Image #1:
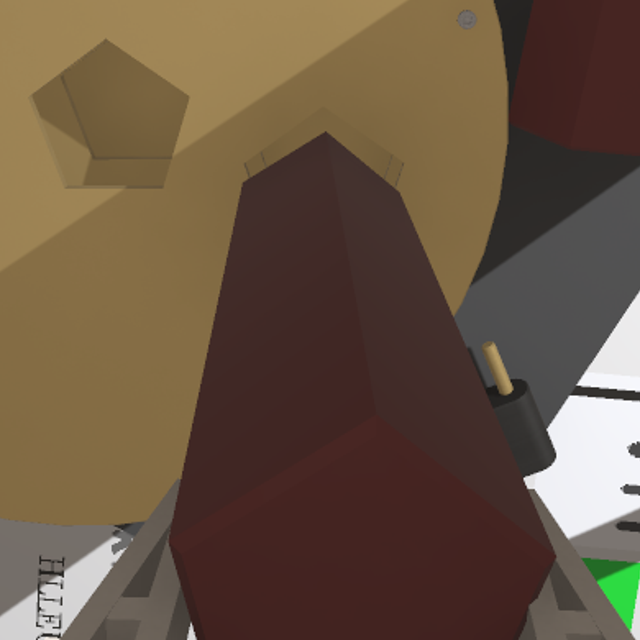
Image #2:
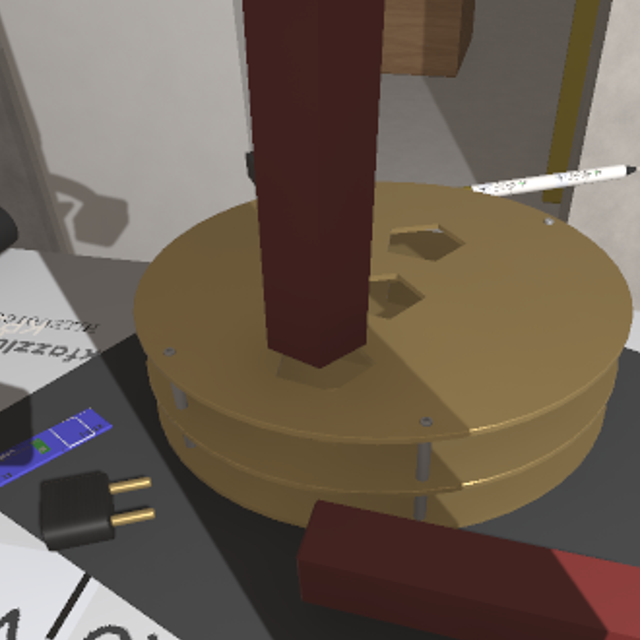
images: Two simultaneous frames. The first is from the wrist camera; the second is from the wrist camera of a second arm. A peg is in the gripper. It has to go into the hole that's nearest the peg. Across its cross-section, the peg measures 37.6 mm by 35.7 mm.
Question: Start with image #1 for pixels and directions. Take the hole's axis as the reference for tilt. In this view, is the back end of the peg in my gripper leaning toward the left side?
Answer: No
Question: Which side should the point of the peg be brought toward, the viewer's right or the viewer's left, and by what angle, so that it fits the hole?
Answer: The viewer's right, 3.3°
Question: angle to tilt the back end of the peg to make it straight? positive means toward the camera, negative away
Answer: -3.6°
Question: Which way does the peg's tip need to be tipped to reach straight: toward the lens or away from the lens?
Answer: Toward the lens, by 3.6°.
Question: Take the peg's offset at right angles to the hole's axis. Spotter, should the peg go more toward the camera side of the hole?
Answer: Yes
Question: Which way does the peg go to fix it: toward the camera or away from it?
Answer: Toward the camera, 2.8 mm.
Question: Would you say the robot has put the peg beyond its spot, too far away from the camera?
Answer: Yes
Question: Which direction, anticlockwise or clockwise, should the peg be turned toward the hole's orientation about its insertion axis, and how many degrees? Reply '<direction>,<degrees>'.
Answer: anticlockwise,5.0
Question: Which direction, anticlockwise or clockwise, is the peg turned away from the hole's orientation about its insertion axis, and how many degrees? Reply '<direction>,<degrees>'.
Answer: clockwise,5.0
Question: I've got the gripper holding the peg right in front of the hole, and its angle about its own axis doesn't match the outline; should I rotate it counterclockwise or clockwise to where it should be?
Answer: Rotate it 5.0° counterclockwise.
